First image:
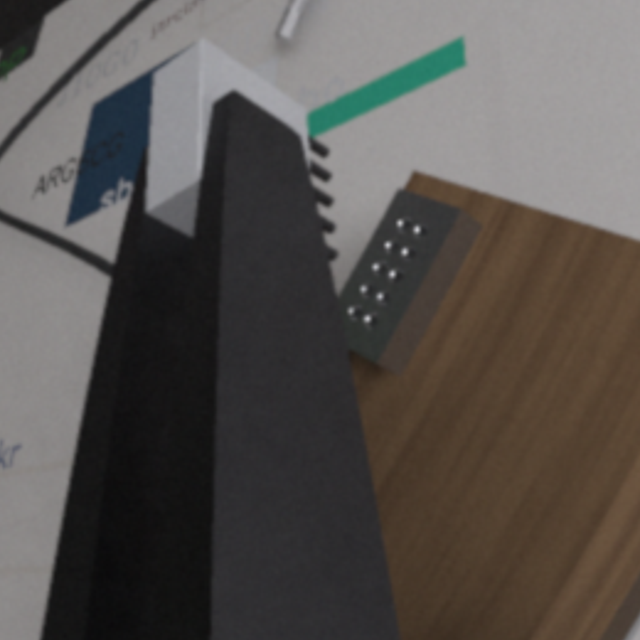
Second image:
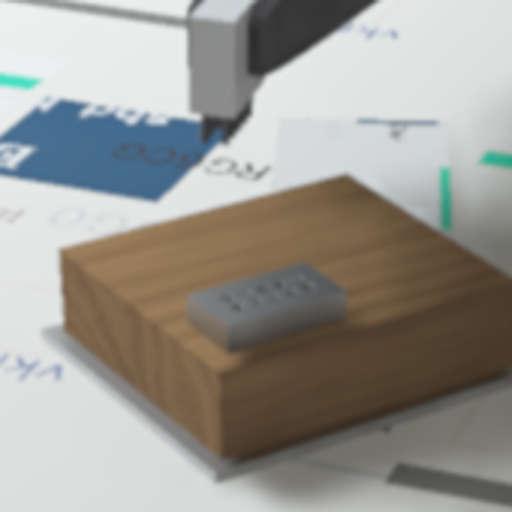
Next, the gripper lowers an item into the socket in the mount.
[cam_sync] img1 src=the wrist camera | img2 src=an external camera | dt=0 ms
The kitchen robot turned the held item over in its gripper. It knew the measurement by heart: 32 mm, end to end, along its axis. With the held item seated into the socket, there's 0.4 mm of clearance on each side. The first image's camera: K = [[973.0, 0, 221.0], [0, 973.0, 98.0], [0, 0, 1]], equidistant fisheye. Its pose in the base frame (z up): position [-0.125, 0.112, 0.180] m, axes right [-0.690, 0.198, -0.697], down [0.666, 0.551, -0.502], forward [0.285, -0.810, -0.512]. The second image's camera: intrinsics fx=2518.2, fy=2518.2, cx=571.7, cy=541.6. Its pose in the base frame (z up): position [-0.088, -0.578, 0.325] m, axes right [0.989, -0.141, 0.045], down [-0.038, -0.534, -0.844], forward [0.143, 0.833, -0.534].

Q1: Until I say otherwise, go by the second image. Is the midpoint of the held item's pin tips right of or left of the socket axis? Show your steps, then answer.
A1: Leading end at (227,129), socket at (267,292)
Gap along the axis ≈ 37.6 mm
Pushed straight in, it lands at (231,268)
Its miss has a component of 34.7 px left
Scale that way ≈ 4.05 px/mm
Offset = 34.7 / 4.05 = 8.6 mm
=> Left
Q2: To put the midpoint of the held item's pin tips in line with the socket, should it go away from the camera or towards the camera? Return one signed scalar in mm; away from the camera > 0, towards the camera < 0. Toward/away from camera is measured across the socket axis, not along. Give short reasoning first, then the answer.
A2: The second image: leading end at (227,129), socket at (267,292)
The first image: leading end at (317,208), socket at (388,272)
Let g be the gap along the axis, d the offset away from the second image's camera, and s the offset to the right in the second image
s ≈ -8.6 mm
In the second image it looks 39.7 mm out along the axis: 0.89 g + 0.45 d = 39.7
In the first image it looks 15.4 mm out along the axis: 0.71 g - 0.64 d + 0.29 s = 15.4
Solving: g = 37.6 mm, d = 13.8 mm
=> -13.8
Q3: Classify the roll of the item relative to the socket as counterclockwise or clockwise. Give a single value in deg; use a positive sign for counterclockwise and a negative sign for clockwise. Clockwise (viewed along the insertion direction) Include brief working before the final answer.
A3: Across its leading end, its midline runs from (213,127) to (241,130)
Matched to the socket, that would run from (220,124) to (235,133)
So it's rolled about 42° counterclockwise
=> 42
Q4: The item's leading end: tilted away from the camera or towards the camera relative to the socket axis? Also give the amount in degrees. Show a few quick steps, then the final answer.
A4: Leading end at (227,129)
30 mm back along its center line: (227,9)
If it were straight, that would be at (224,10)
The difference has a component of 1.5 px away from the camera
At about 1.51 px/mm, that's 1.5 / 1.51 = 1.0 mm
Its rear end leans asin(1.0 / 30) = 2° that way, so its leading end points towards the camera
=> Towards, 2°
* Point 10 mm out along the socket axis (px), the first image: (358,251)
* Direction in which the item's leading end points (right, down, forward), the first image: [0.71, 0.46, 0.53]
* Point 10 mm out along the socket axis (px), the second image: (266,256)
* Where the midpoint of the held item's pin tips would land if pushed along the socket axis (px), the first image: (444,295)
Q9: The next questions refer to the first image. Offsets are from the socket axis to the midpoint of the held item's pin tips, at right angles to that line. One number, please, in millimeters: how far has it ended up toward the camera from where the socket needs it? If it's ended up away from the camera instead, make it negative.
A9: +16.0 mm
